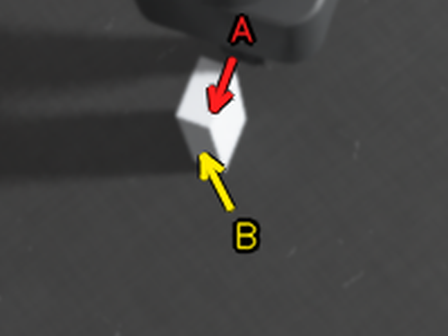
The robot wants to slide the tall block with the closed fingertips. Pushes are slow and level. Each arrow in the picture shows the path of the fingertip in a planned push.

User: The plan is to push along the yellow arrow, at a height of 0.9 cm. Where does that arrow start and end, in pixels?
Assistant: From (230, 207) to (204, 156)

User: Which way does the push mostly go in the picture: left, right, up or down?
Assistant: up

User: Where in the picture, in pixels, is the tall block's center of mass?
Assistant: (213, 117)

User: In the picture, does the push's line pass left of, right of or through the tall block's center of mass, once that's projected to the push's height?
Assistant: Left of it

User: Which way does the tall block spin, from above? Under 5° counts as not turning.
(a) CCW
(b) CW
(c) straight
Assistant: b
